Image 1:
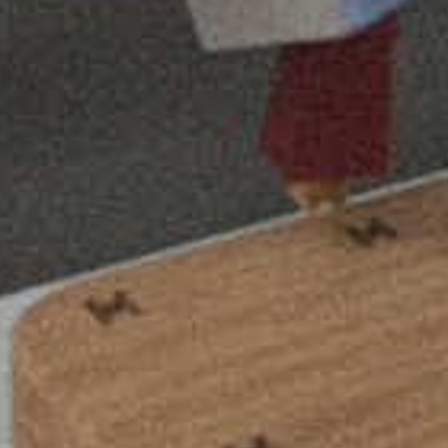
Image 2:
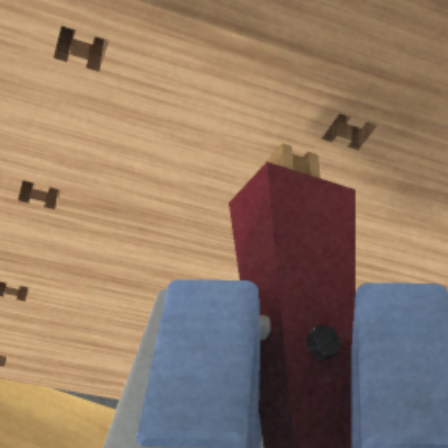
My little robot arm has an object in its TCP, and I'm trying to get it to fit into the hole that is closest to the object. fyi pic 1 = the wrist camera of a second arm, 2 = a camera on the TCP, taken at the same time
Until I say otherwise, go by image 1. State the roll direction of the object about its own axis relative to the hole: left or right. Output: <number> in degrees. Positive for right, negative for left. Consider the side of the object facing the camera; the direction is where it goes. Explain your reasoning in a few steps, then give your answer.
Across its tip, its midline runs from [296, 202] to [336, 198]
Matched to the hole, that would run from [297, 204] to [335, 197]
So it's rolled about 8° left
Answer: -8
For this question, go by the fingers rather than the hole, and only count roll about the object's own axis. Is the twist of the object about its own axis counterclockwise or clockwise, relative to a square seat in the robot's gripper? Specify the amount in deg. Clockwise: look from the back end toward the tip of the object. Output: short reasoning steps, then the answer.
Across its tip, its midline runs from [296, 202] to [336, 198]
Square in the fingers, that would run from [304, 208] to [328, 193]
So it's rolled about 32° clockwise
Answer: Clockwise, 32°
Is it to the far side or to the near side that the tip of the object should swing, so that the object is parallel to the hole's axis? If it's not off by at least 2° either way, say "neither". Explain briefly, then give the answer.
Tip at [316, 200]
10 mm back along its center line: [327, 121]
If it were straight, that would be at [320, 122]
The difference has a component of 2.3 px to the far side
At about 4.42 px/mm, that's 2.3 / 4.42 = 0.5 mm
Its back end leans asin(0.5 / 10) = 3° that way, so its tip points to the near side
Answer: Far side
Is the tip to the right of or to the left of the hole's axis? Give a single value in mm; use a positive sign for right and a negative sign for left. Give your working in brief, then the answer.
Tip at [316, 200], hole at [370, 232]
Gap along the axis ≈ 6.6 mm
Pushed straight in, it lands at [313, 250]
Its miss has a component of 55.8 px left
Scale that way ≈ 8.79 px/mm
Offset = 55.8 / 8.79 = 6.3 mm
Answer: -6.3
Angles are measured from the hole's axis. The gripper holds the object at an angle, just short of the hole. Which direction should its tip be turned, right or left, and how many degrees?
Right, 4 degrees
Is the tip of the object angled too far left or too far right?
Too far left
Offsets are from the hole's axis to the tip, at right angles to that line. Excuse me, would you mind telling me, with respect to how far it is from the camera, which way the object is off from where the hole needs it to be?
Too near the camera
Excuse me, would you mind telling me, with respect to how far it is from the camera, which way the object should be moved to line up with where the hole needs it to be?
Farther from the camera
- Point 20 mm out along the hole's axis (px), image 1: [380, 78]
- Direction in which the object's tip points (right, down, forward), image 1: [-0.09, 0.87, 0.48]
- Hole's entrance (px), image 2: [349, 132]
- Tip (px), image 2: [289, 159]
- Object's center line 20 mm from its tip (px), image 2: [299, 310]
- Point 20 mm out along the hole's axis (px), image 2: [349, 271]
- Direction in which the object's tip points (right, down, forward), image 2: [-0.05, -0.92, 0.38]
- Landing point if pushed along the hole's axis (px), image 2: [290, 115]
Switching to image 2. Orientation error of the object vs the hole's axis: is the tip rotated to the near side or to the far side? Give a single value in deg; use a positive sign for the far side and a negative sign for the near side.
-2
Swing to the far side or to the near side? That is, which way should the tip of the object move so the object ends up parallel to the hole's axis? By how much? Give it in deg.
Far side, 2°
